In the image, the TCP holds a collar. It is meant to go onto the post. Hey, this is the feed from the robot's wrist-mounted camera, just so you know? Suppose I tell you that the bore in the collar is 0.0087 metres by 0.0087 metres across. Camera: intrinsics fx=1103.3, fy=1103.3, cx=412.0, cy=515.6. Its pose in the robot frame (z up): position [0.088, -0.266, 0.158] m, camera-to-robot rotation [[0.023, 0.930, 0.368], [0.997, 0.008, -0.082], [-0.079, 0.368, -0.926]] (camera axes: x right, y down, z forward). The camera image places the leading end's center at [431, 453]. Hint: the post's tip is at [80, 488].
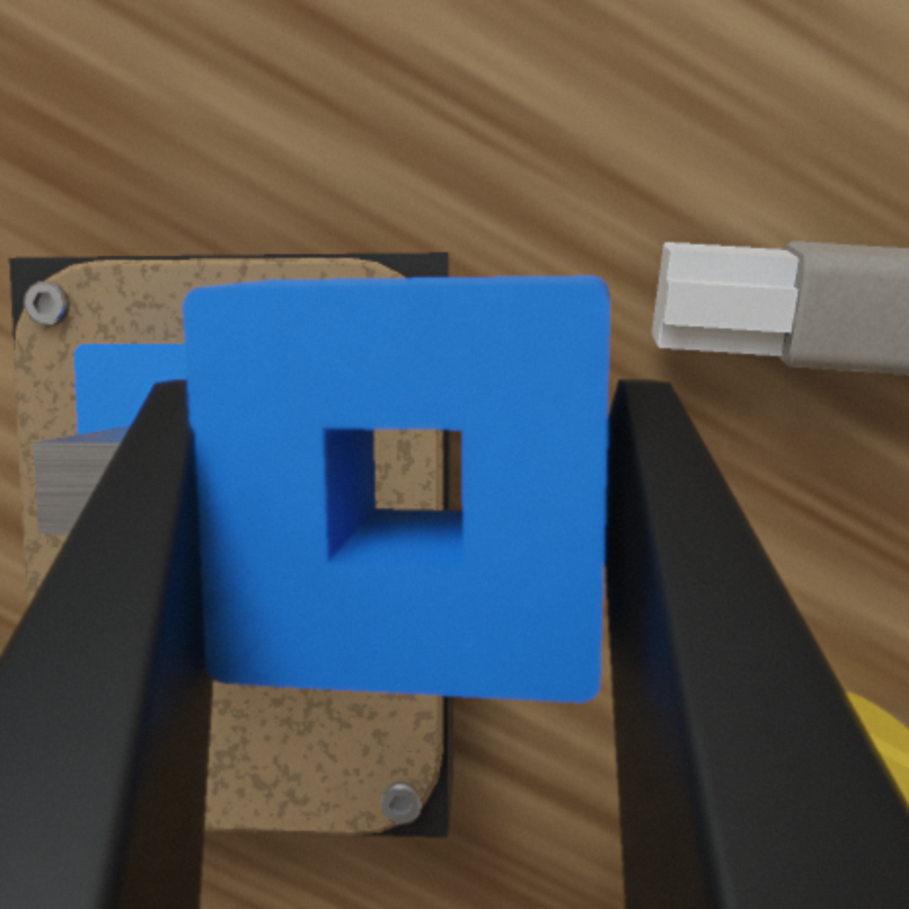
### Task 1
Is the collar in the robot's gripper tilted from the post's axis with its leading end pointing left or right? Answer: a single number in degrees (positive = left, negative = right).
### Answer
-5

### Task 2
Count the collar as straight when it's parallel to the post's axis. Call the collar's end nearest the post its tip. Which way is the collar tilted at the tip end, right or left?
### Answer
Right

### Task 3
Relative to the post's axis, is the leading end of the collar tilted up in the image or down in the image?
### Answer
Up

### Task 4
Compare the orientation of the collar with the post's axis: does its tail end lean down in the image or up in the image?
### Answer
Down

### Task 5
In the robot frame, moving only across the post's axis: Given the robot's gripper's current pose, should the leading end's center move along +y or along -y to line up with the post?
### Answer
-y

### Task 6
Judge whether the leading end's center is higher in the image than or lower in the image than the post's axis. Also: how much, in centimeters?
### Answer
0.4 cm higher

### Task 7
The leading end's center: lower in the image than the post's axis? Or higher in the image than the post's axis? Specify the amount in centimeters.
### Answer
0.4 cm higher

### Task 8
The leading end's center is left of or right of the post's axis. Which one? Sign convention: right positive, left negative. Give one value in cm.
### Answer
3.1

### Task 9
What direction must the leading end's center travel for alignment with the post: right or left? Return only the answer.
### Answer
Left

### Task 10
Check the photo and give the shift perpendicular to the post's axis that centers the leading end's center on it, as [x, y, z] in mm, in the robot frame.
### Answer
[3.9, -31.4, 0.9]

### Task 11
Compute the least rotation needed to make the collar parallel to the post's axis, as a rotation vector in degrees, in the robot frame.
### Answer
[-5, -6, -1]
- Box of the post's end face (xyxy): [33, 442, 127, 534]
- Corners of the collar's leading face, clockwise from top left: [257, 279], [610, 275], [601, 623], [273, 610]
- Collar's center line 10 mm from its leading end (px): [408, 480]
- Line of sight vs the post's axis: 22 deg
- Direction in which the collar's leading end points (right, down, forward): [0.17, -0.24, 0.96]
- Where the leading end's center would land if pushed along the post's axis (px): [438, 443]
